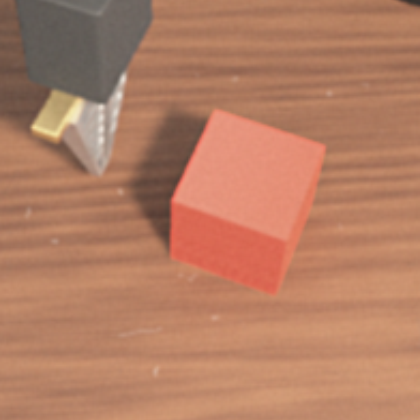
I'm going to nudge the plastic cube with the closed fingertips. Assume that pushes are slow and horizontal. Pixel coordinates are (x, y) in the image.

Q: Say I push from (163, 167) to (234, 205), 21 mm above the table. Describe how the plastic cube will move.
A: It slides along with almost no turn.
